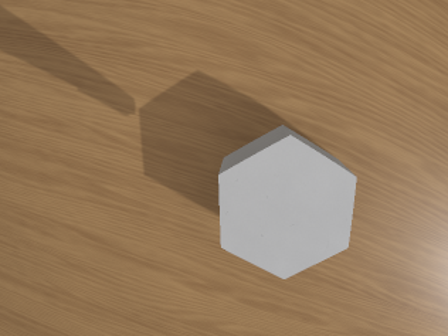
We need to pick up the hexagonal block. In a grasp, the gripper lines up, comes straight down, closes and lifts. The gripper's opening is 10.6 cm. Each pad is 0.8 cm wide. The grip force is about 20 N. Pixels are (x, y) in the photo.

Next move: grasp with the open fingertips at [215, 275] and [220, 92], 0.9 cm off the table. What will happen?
A finger catches its edge, and pushes it aside.
